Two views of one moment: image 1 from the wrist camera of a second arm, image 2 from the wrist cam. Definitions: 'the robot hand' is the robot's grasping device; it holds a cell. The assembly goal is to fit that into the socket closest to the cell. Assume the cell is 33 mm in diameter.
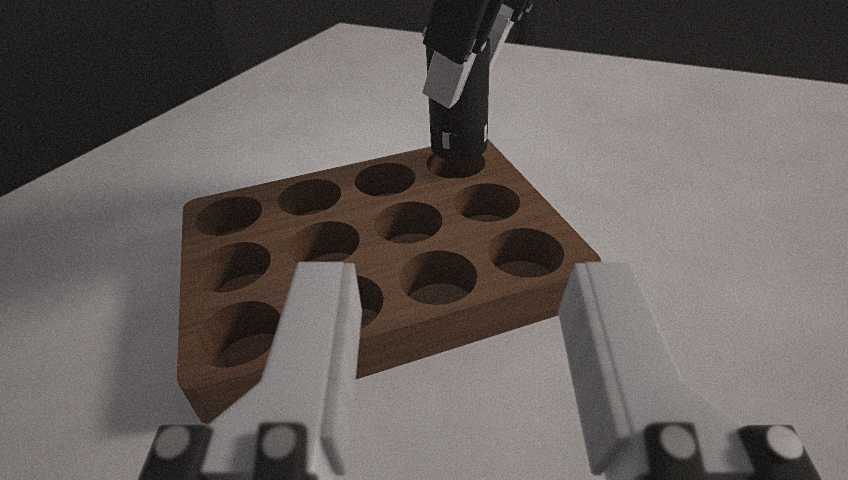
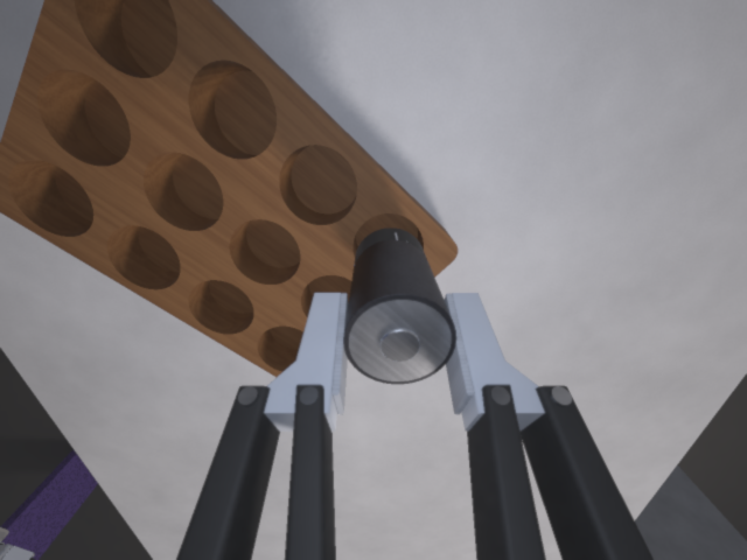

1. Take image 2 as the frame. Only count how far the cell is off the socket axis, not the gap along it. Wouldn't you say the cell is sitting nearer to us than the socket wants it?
No
